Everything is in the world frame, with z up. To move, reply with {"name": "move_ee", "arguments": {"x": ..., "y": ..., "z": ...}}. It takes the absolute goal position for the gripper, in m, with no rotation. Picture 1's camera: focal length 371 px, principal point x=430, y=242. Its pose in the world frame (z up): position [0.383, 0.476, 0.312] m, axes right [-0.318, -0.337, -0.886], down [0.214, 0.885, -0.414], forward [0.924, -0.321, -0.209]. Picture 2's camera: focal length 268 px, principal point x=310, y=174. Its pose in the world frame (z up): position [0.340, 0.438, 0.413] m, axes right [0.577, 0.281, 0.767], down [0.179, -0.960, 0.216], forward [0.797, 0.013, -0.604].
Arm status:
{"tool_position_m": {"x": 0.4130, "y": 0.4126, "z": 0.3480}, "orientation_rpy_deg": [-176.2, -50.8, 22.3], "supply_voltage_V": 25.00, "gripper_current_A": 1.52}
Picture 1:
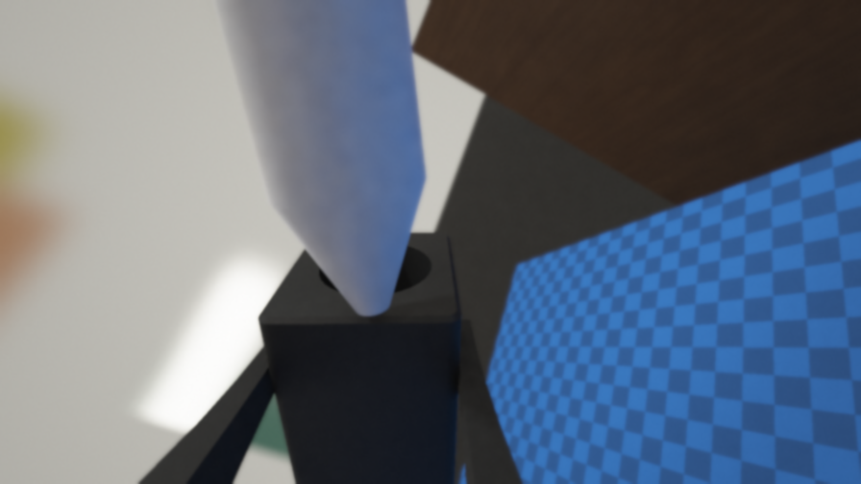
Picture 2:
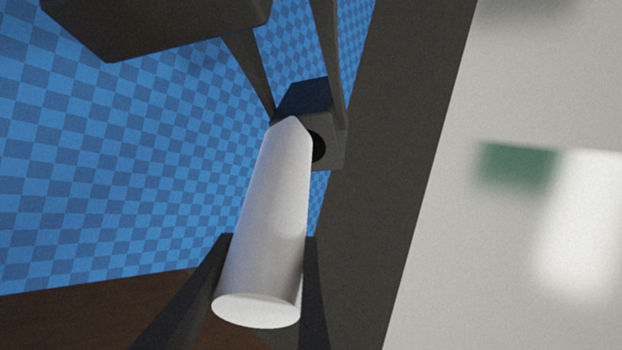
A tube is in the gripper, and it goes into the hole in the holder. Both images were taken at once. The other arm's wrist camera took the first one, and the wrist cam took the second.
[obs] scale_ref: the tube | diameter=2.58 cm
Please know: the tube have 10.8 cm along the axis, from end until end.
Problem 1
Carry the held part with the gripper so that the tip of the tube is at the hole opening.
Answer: {"name": "move_ee", "arguments": {"x": 0.4307, "y": 0.4013, "z": 0.3485}}
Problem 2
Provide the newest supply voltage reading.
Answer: 25.00 V
